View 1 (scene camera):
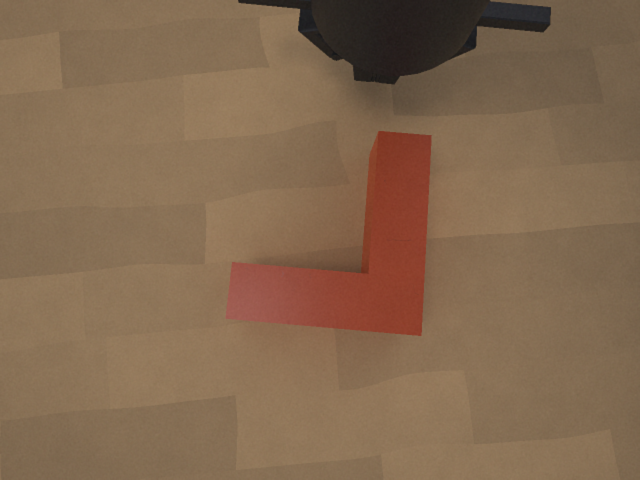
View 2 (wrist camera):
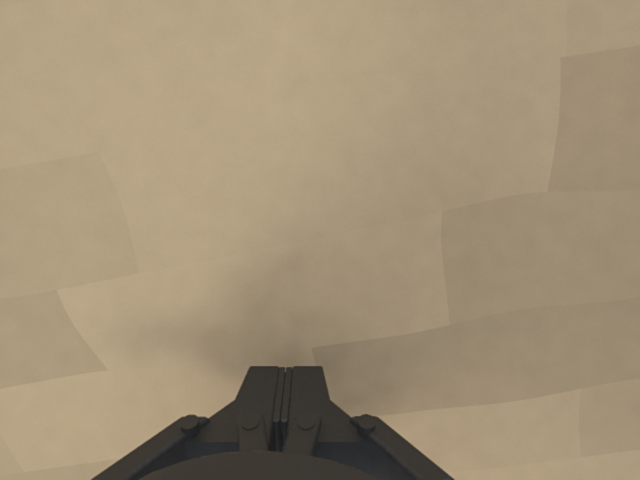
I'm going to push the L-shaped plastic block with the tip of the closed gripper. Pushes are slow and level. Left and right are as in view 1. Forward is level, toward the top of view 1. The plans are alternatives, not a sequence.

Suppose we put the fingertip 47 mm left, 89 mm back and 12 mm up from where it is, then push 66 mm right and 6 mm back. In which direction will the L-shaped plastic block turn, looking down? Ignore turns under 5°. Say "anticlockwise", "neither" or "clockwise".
clockwise

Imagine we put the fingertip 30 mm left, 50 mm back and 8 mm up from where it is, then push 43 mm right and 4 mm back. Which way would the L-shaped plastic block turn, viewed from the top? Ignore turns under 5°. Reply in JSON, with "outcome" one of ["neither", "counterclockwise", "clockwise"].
{"outcome": "clockwise"}

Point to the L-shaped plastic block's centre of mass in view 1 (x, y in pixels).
(355, 258)

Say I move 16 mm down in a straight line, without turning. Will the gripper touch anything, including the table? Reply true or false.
true

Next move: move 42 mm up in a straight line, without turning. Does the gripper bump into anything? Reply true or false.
false

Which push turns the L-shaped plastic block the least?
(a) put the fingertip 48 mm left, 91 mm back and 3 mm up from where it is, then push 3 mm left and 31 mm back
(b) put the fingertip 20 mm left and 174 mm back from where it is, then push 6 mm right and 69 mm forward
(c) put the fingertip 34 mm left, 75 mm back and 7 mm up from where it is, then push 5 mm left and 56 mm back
(b)

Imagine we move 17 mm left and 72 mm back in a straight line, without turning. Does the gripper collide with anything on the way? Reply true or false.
true
